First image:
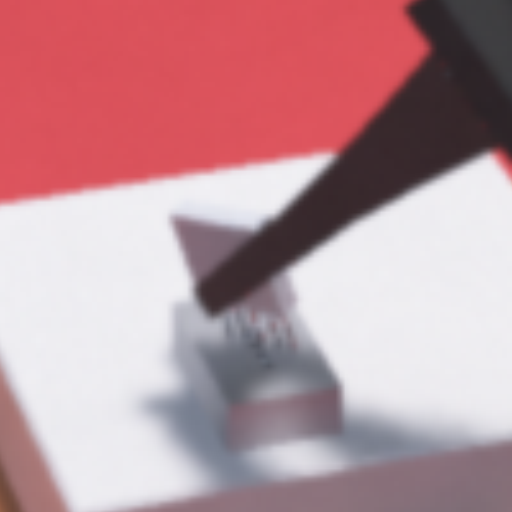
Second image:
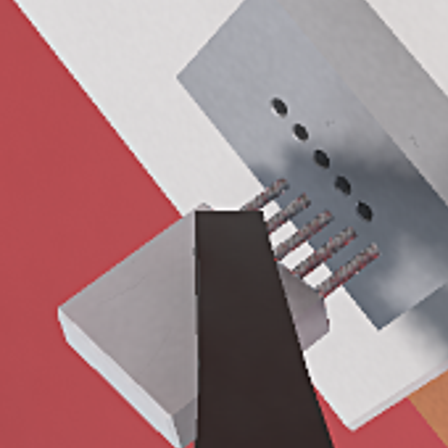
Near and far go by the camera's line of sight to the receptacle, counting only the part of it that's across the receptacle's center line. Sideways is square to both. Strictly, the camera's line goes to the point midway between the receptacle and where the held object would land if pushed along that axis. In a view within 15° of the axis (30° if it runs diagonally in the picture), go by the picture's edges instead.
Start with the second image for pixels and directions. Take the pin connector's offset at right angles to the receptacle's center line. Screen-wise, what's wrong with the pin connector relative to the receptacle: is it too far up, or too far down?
It's too far down on the screen.
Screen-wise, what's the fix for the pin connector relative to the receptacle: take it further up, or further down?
Take it further up on the screen.
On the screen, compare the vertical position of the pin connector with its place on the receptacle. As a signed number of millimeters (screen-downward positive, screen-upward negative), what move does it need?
-3.6 mm
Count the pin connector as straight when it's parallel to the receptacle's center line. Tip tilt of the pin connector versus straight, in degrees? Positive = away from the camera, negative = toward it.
-17°
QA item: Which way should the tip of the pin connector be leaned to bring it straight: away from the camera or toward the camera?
The tip should be leaned 17° away from the camera.
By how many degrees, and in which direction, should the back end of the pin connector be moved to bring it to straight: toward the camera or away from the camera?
17°, toward the camera
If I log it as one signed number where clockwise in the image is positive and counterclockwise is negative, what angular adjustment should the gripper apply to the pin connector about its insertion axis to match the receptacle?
37°
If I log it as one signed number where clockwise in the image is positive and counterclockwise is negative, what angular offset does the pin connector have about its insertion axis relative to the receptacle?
-37°
